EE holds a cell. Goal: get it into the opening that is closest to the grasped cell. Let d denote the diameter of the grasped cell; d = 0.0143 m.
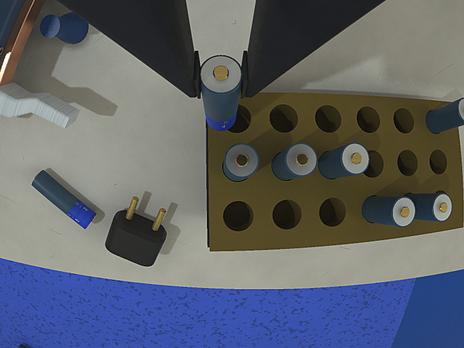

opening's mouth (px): (236, 118)
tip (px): (220, 116)
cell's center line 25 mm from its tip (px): (220, 99)
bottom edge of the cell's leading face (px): (220, 131)
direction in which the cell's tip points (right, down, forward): [0.00, 0.15, 0.99]
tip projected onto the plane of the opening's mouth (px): (220, 121)

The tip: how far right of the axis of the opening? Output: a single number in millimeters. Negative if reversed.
-7.9

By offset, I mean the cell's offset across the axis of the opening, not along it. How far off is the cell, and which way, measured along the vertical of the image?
1.6 mm toward the bottom

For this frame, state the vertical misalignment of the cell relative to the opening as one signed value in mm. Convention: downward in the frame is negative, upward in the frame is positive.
-1.6 mm

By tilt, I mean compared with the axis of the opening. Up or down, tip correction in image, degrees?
Up 2.0°
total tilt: 2.0 degrees
